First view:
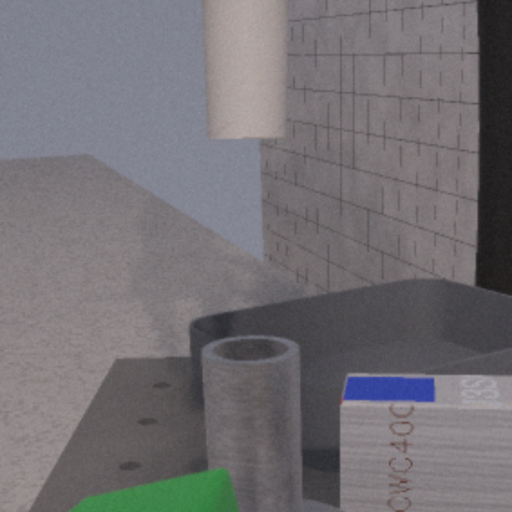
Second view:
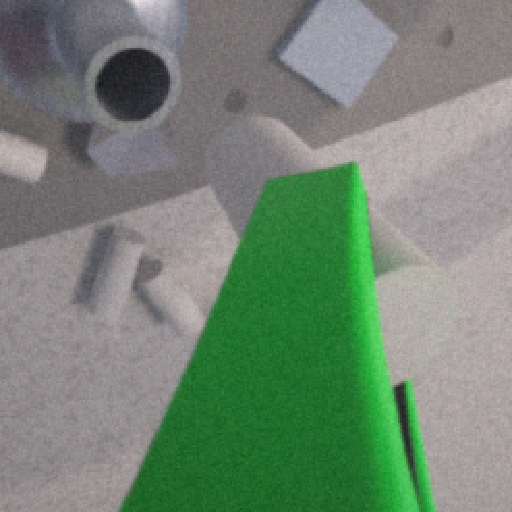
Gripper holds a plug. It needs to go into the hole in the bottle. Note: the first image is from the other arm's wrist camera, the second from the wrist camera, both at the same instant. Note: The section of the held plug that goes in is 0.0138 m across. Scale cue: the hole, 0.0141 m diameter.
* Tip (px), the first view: [246, 138]
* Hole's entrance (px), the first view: [250, 349]
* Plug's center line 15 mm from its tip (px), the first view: [245, 41]
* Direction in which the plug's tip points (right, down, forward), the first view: [0.01, 0.96, 0.28]
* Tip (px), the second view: [252, 161]
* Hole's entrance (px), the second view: [133, 85]
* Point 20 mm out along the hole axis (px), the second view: [166, 128]
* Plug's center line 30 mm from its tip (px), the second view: [356, 291]
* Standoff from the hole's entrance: 38.4 mm
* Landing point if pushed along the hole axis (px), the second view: [165, 71]
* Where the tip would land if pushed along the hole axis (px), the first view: [254, 359]
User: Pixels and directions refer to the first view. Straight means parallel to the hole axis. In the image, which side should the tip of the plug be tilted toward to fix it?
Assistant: Right
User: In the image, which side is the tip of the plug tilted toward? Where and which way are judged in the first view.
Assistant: Left
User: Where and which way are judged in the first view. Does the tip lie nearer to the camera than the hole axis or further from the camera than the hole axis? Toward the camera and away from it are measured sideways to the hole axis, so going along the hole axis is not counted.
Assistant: Nearer
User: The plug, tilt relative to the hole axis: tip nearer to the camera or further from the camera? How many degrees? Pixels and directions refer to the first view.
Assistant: Nearer, 5.3 degrees
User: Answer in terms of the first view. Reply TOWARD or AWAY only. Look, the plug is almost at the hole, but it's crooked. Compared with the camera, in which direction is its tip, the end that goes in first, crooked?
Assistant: TOWARD
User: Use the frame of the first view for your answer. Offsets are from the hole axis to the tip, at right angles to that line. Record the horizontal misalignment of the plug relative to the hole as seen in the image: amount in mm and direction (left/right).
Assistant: 0.7 mm right
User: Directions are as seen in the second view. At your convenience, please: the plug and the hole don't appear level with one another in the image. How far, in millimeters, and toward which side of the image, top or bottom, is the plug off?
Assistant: Toward the top, 1.6 mm
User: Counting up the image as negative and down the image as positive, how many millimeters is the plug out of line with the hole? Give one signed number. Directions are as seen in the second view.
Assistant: -1.6 mm
